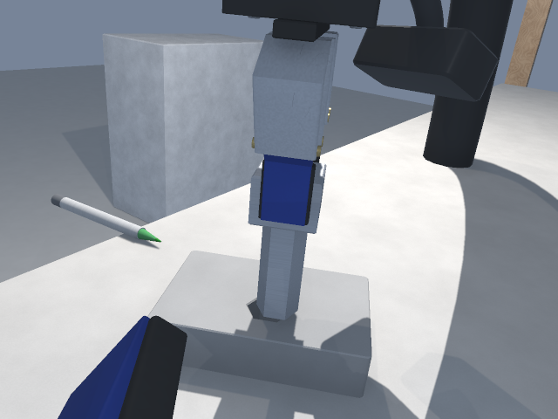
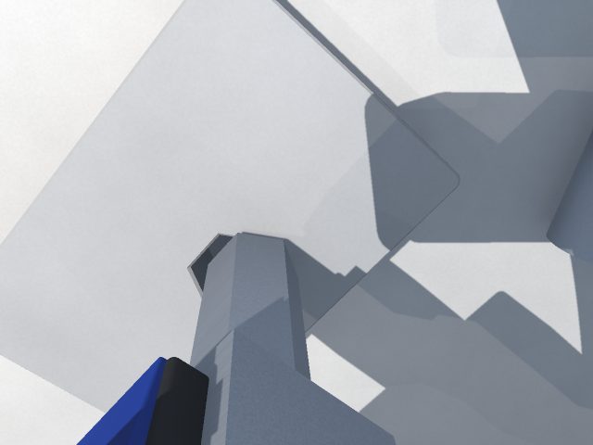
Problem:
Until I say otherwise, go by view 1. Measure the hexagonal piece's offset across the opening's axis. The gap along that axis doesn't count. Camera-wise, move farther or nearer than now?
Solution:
Farther

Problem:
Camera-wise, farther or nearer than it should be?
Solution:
Nearer

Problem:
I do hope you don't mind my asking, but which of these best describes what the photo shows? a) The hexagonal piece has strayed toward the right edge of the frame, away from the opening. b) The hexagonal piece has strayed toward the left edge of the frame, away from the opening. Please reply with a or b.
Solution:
a

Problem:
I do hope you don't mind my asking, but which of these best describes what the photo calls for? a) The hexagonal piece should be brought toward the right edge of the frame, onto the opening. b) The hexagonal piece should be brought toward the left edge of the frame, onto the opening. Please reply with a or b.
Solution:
b
